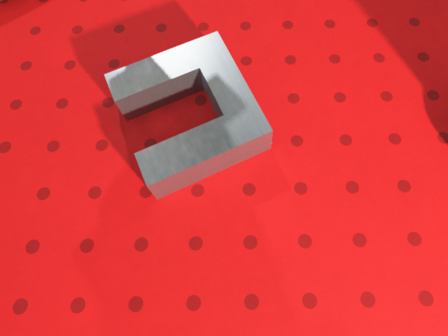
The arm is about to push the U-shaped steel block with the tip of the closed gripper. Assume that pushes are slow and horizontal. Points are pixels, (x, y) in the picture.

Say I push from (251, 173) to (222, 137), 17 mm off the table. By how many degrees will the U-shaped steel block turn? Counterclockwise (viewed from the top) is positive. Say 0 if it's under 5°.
0
